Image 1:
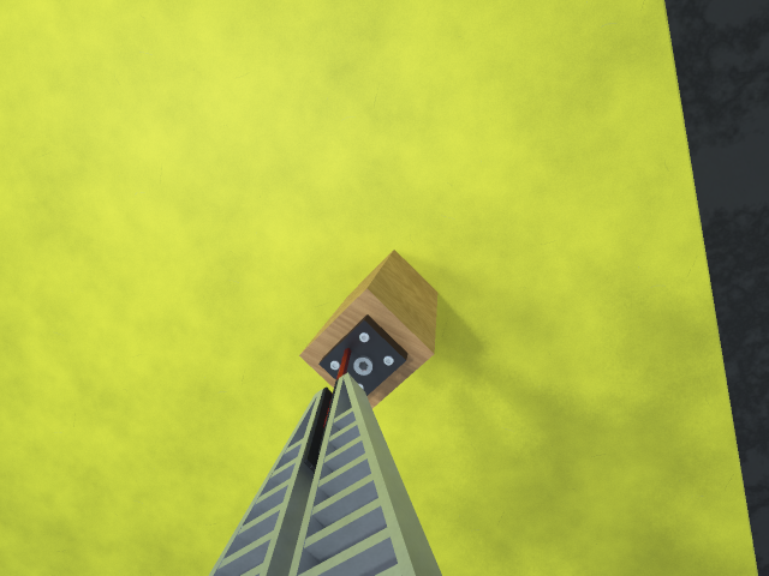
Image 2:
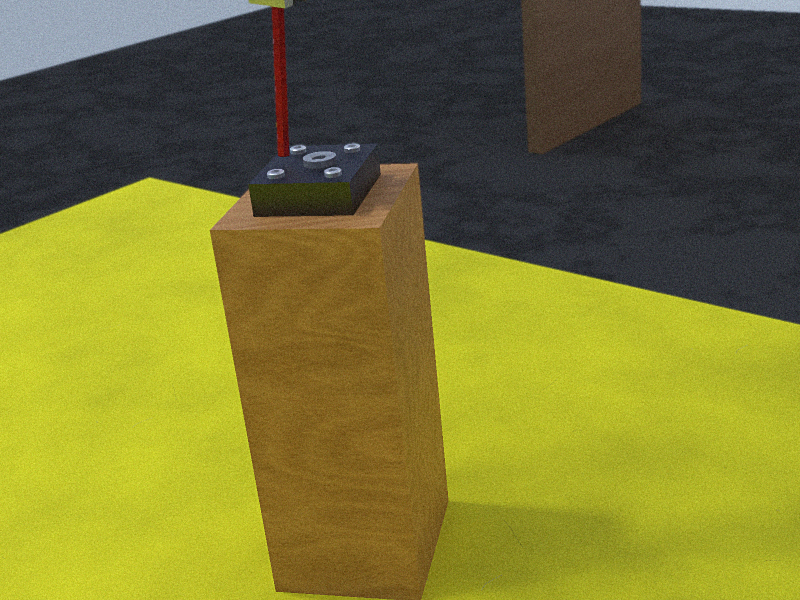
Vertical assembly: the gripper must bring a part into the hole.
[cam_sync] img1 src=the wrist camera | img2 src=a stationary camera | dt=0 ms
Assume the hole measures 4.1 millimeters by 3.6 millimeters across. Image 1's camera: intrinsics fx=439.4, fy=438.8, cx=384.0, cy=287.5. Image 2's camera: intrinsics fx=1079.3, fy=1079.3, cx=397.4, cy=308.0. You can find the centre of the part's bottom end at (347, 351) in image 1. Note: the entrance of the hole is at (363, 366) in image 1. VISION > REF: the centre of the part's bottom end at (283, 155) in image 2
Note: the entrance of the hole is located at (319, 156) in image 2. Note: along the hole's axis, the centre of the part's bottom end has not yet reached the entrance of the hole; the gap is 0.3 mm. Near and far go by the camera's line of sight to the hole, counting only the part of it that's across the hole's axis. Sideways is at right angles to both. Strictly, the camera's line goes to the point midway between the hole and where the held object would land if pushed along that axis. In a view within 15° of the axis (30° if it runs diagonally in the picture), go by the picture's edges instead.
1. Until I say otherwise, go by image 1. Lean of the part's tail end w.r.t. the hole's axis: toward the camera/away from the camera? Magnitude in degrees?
toward, 3 degrees
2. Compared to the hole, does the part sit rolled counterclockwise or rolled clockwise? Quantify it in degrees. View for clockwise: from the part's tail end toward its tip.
Can't tell exactly from this view: probably between 38 degrees clockwise and 3 degrees counterclockwise. A closer look or another angle would help.
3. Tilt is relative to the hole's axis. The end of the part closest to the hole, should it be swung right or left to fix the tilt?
It should be swung right.
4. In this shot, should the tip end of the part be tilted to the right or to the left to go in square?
It should be tilted to the right.
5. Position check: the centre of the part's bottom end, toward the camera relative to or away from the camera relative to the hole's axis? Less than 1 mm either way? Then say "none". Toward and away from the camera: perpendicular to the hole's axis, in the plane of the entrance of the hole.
toward
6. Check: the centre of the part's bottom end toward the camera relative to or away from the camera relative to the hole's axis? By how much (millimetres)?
toward, 3 mm
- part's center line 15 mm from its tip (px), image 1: (344, 365)
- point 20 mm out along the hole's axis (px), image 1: (354, 387)
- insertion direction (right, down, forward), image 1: [0.13, -0.24, 0.96]
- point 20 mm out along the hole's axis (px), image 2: (309, 78)
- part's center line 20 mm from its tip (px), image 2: (280, 77)
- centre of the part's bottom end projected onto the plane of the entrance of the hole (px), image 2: (283, 157)
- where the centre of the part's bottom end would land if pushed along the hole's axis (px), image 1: (347, 350)
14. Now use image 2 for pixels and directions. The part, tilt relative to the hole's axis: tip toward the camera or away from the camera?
toward
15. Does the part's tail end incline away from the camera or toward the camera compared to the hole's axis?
away
